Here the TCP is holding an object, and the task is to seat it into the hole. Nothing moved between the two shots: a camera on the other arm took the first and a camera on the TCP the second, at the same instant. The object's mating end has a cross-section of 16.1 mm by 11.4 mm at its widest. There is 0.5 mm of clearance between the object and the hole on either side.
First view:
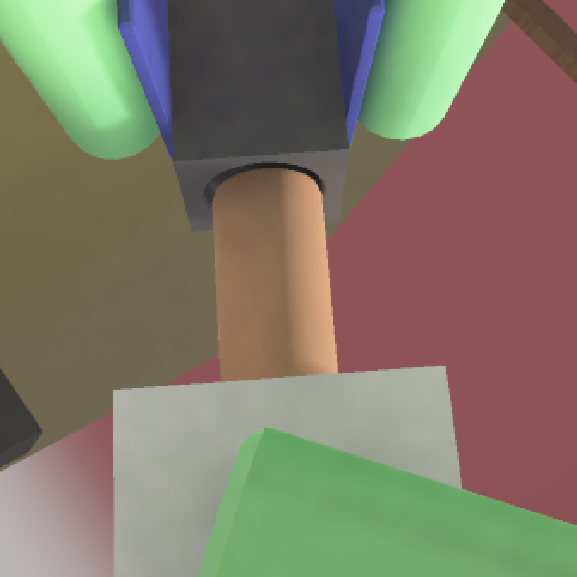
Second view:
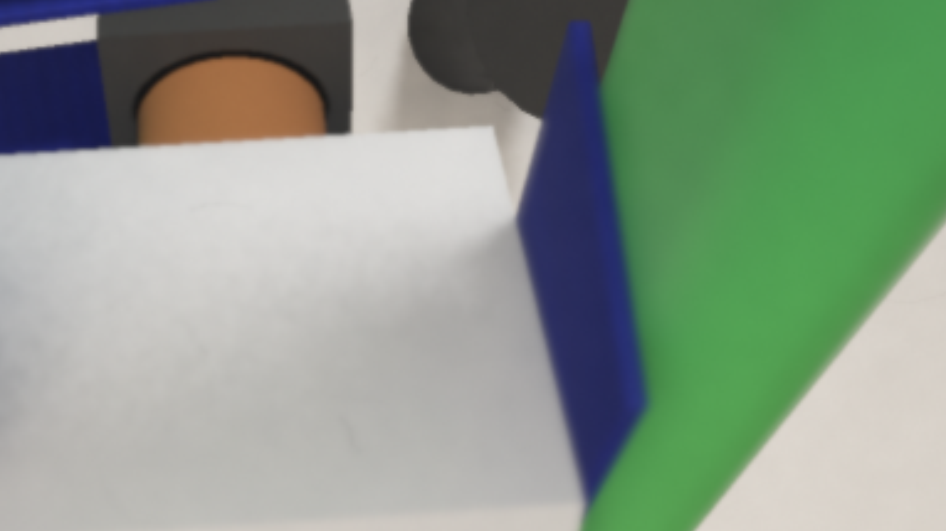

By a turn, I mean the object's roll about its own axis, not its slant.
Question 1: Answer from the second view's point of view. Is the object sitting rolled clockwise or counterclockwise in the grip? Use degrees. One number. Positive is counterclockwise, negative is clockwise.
0
